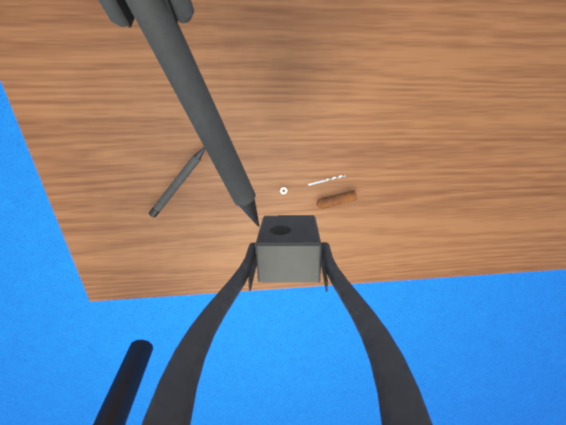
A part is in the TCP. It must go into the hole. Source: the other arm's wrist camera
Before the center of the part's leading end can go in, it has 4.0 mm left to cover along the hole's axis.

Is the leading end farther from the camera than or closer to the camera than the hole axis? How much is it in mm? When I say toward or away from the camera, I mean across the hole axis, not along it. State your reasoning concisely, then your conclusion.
Leading end at (258, 225), hole at (280, 230)
Gap along the axis ≈ 4.0 mm
Pushed straight in, it lands at (258, 231)
Its miss has a component of 0.6 px closer to the camera
Scale that way ≈ 0.69 px/mm
Offset = 0.6 / 0.69 = 0.9 mm
So: closer, 0.9 mm

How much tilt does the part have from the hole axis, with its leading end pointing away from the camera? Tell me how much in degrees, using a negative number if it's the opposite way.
20

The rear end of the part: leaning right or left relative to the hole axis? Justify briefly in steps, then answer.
Leading end at (258, 225)
50 mm back along its center line: (224, 157)
If it were straight, that would be at (253, 142)
The difference has a component of 26.3 px left
At about 1.92 px/mm, that's 26.3 / 1.92 = 13.7 mm
Its rear end leans asin(13.7 / 50) = 16° that way, so its leading end points right
So: left

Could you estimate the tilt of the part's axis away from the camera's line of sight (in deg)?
49 deg

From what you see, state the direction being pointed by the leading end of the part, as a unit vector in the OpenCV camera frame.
[0.29, 0.72, 0.63]
